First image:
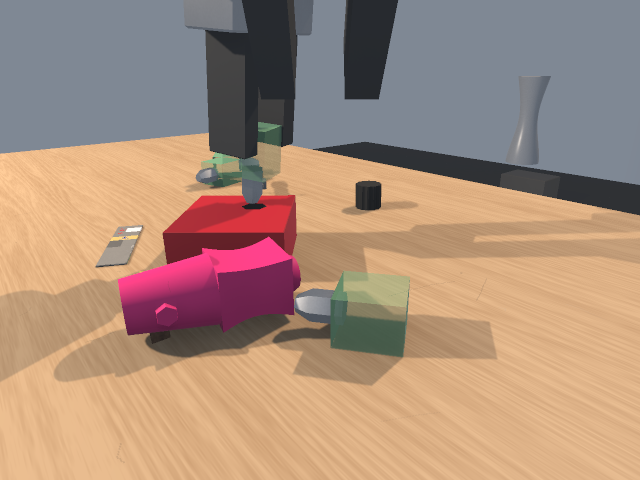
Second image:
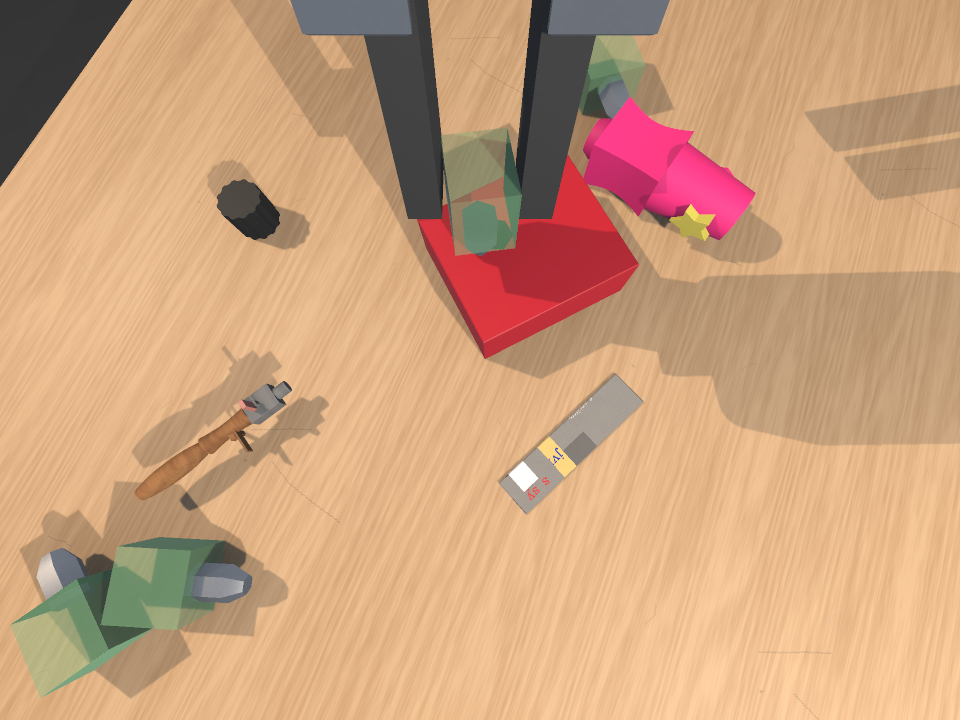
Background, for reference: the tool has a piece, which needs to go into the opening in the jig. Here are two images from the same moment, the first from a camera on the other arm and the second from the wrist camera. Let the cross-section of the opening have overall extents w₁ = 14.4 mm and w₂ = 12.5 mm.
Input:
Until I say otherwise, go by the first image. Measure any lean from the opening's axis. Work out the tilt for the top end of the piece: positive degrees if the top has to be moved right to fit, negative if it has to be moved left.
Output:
-4°
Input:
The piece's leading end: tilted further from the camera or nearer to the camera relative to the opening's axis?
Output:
Further
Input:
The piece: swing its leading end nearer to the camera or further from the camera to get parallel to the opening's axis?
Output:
Nearer
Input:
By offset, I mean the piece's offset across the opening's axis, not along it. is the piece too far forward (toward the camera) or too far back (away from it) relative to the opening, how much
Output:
too far back, 8.5 mm
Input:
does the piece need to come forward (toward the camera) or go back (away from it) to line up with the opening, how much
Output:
forward, 8.5 mm
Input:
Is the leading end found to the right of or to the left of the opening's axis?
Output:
Left
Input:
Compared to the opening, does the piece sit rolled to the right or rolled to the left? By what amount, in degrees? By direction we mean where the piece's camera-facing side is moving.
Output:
Left, 19°
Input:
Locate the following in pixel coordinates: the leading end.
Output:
[251, 201]
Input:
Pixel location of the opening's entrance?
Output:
[254, 206]
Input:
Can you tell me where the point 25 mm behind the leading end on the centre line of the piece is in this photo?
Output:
[252, 159]
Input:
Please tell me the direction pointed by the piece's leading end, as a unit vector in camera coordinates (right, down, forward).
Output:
[-0.07, 0.90, 0.43]
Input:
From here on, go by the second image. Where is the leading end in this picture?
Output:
[479, 248]
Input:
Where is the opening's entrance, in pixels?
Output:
[495, 234]
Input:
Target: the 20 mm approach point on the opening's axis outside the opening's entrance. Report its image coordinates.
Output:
[495, 206]
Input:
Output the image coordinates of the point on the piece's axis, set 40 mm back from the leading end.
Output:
[479, 174]
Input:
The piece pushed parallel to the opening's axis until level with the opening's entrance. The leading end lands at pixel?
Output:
[479, 249]
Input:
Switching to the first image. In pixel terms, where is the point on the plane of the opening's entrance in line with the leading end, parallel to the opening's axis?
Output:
[252, 202]
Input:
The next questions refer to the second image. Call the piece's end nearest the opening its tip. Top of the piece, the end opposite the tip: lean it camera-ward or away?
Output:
Camera-ward
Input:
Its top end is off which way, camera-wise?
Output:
Away from the camera.
